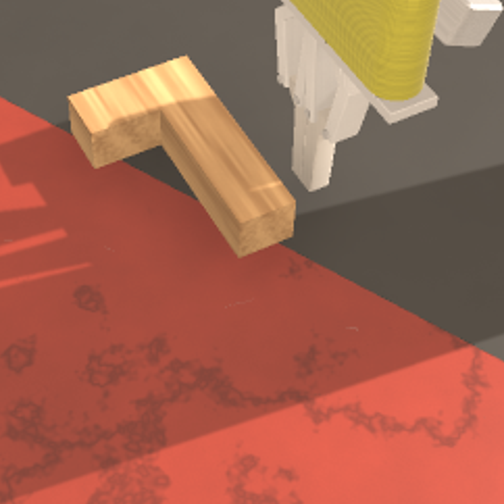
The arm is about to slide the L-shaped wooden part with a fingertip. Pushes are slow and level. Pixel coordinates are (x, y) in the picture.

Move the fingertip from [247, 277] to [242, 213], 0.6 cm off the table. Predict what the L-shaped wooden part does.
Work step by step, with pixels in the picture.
In the picture, it goes mostly up.
The center of mass is at [186, 144]. Projected to the push's height, it's at [186, 154].
The push's line passes right of the center of mass.
Pushing up, right of the center of mass, turns it counterclockwise.
Answer: It slides, and turns counterclockwise by about 10° (seen from above).
